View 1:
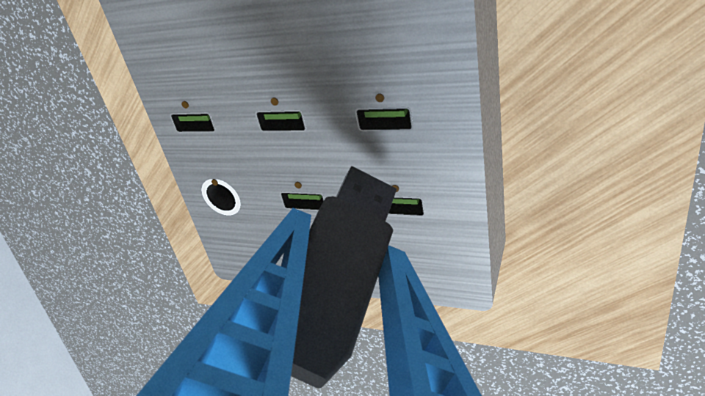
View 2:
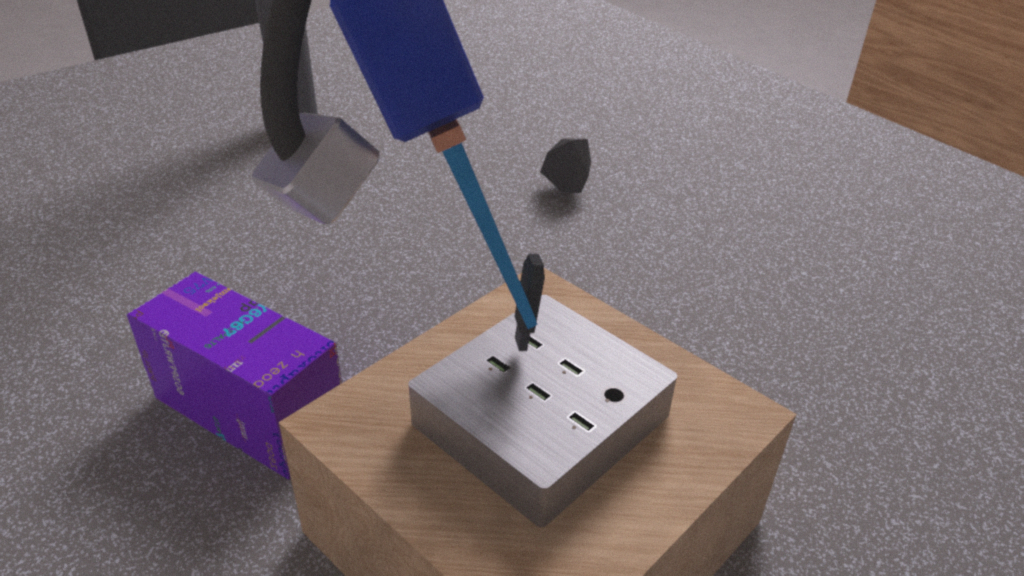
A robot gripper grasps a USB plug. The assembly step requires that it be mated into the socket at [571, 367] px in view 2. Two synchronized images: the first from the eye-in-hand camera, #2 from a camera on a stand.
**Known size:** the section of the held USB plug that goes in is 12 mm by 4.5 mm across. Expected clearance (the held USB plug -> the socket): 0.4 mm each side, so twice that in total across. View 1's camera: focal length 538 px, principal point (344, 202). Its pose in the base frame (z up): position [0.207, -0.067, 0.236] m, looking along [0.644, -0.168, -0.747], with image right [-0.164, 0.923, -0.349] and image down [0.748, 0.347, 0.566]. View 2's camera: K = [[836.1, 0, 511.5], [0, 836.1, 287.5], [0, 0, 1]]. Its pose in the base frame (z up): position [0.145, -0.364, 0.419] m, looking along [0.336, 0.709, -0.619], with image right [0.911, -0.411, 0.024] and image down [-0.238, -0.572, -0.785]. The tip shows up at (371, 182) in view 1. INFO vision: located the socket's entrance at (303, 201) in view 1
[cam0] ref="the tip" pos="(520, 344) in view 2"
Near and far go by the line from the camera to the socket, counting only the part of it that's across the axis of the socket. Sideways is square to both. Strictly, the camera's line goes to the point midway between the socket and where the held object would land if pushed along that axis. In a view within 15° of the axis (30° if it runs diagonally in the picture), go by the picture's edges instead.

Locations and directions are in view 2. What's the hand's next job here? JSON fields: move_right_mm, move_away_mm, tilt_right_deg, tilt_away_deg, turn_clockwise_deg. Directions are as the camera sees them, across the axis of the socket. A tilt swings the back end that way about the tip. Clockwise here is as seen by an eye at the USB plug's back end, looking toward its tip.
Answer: {"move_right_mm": 26.0, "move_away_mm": -6.5, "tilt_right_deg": -6, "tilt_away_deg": -8, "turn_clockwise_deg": -36}
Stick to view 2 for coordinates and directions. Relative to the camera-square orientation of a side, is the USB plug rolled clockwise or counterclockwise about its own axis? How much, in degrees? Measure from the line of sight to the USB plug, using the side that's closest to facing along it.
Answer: 17.1 deg counterclockwise
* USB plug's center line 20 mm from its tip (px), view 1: (345, 246)
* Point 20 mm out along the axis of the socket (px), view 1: (270, 247)
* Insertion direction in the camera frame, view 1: [0.35, -0.57, 0.75]
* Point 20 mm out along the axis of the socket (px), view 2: (574, 337)
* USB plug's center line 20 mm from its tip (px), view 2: (526, 311)
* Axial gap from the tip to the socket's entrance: 6.9 mm
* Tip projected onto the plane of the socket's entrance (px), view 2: (520, 354)
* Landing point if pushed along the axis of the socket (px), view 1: (379, 166)
